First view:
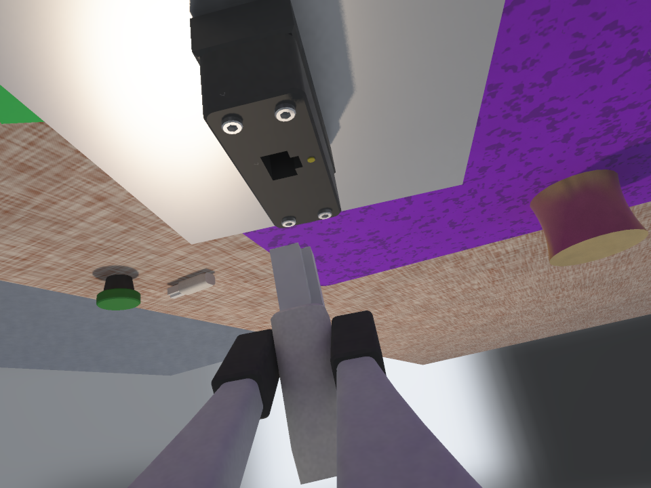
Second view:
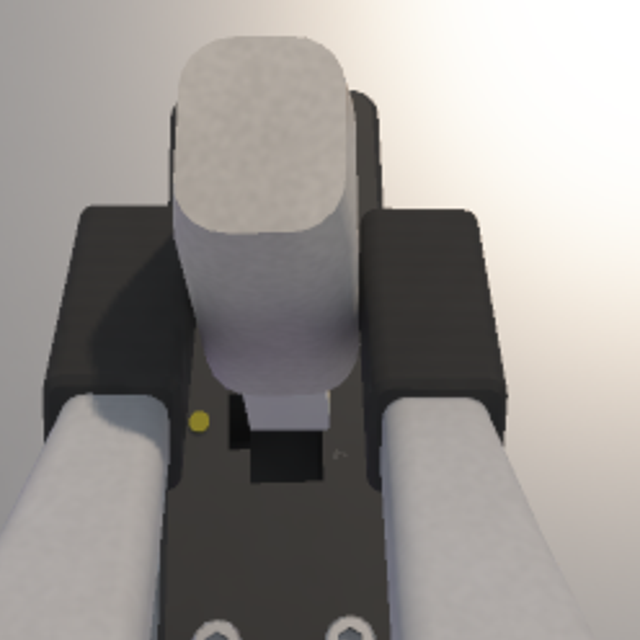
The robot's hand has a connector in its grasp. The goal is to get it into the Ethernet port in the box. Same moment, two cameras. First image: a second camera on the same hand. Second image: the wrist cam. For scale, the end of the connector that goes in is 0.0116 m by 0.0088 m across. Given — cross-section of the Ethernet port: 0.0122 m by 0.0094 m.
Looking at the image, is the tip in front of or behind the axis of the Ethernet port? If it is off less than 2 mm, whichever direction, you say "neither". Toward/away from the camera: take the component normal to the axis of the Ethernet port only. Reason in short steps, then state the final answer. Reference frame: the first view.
The first view: tip at (289, 255), Ethernet port at (279, 166)
The second view: tip at (291, 361), Ethernet port at (285, 420)
Let g be the gap along the axis, d the offset away from the first view's camera, and s the offset to the right in the first view
s ≈ -0.8 mm
In the first view it looks 20.7 mm out along the axis: 0.84 g + 0.55 d = 20.7
In the second view it looks 4.8 mm out along the axis: 0.32 g + 0.94 d + 0.12 s = 4.8
Solving: g = 27.3 mm, d = -4.1 mm
=> In front
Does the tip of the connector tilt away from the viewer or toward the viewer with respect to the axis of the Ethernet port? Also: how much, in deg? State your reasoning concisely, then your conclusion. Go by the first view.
If it were straight, the connector would be seen about 68° from end-on
It's seen about 64° from end-on
Its tail end leans 68 - 64 = 4° toward the viewer, so its tip points away from the viewer
=> Away, 4°
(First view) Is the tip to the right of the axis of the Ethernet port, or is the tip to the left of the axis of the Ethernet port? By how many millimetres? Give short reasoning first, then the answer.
Tip at (289, 255), Ethernet port at (279, 166)
Gap along the axis ≈ 27.4 mm
Pushed straight in, it lands at (275, 158)
Its miss has a component of 3.1 px to the left
Scale that way ≈ 3.84 px/mm
Offset = 3.1 / 3.84 = 0.8 mm
=> Left, 0.8 mm
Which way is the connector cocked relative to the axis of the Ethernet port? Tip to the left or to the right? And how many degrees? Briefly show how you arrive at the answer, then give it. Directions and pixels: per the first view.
Tip at (289, 255)
30 mm back along its center line: (314, 385)
If it were straight, that would be at (307, 388)
The difference has a component of 6.7 px to the right
At about 4.86 px/mm, that's 6.7 / 4.86 = 1.4 mm
Its tail end leans asin(1.4 / 30) = 3° that way, so its tip points to the left
=> Left, 3°
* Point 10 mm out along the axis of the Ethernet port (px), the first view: (284, 199)
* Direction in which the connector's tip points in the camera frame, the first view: [-0.21, -0.87, 0.44]
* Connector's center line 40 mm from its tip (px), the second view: (266, 175)
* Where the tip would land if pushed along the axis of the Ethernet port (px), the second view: (287, 462)
